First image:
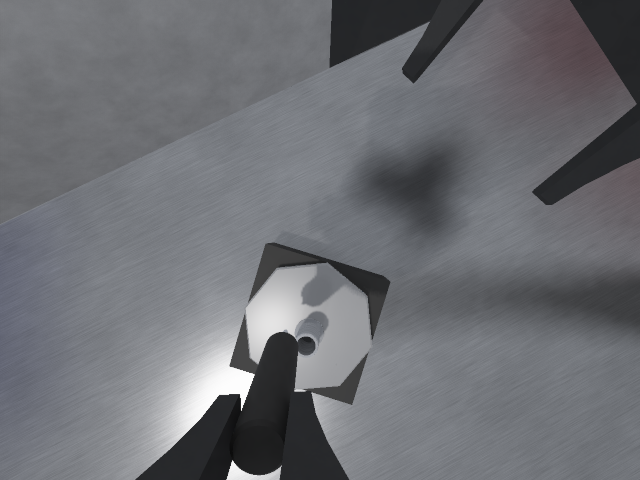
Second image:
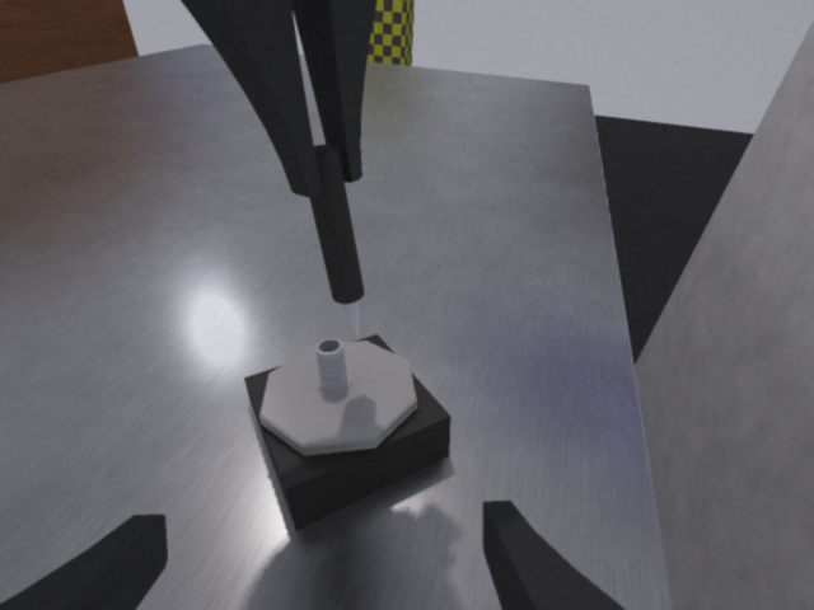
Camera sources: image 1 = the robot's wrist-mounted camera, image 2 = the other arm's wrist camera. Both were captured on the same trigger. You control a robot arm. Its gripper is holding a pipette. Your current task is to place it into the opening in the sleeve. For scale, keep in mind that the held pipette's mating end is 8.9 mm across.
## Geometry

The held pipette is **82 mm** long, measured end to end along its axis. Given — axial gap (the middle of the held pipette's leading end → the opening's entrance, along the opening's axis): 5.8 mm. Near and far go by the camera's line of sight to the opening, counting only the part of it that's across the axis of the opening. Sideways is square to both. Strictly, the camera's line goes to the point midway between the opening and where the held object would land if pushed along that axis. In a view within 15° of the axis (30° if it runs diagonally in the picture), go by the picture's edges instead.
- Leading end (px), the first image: (285, 331)
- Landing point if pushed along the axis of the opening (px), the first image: (287, 327)
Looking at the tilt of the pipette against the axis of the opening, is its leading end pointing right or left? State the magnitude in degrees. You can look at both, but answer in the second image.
Right, 5°
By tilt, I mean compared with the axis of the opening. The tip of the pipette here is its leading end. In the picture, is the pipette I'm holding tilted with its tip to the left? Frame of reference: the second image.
No
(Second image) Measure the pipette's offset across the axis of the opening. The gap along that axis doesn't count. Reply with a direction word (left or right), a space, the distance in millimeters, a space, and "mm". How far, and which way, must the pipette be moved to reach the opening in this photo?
left 13.0 mm
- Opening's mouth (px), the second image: (329, 345)
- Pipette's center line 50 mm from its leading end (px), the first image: (274, 381)
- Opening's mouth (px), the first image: (306, 345)
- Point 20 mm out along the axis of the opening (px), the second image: (324, 308)
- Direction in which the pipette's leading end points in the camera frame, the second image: [0.11, 0.84, 0.53]
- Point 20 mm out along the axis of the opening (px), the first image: (302, 361)
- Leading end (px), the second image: (356, 334)
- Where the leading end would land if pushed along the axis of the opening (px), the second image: (357, 344)
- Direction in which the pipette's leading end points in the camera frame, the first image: [-0.04, -0.07, 1.00]
